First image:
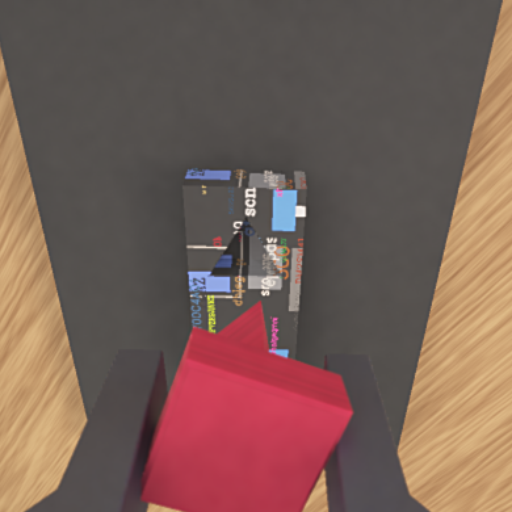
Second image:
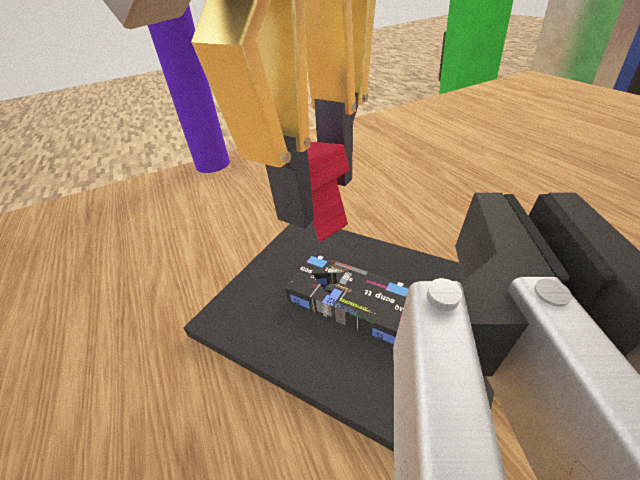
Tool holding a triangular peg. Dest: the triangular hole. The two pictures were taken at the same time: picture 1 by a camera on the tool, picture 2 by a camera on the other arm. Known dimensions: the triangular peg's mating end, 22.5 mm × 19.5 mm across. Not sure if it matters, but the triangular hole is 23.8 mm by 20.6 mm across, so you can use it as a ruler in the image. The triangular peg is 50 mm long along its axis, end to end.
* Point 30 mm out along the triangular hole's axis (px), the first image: (241, 311)
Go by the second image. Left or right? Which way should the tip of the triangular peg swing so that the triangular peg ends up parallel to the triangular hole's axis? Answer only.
Left
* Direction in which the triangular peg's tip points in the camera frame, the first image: [-0.06, -0.37, 0.93]
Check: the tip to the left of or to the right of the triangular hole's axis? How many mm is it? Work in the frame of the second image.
Right, 2 mm
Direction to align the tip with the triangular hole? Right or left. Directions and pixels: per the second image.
Left
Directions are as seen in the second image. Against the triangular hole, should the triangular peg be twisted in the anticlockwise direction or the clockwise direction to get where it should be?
anticlockwise
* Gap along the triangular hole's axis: 41 mm
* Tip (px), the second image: (327, 231)
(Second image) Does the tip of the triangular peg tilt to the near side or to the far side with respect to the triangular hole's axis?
Near side
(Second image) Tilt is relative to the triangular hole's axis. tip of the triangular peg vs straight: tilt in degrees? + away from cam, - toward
-9°
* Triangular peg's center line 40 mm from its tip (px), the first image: (241, 429)
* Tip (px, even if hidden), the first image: (242, 342)
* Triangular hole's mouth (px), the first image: (245, 257)
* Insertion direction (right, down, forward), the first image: [-0.01, -0.57, 0.82]
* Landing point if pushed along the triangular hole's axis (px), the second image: (332, 279)
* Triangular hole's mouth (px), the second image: (329, 279)
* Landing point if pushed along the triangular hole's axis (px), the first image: (248, 264)
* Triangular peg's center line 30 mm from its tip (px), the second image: (314, 186)
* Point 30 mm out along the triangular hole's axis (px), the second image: (325, 245)
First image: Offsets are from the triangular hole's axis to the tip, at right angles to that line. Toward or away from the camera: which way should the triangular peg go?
Toward the camera
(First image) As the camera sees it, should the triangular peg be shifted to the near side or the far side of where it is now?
the near side
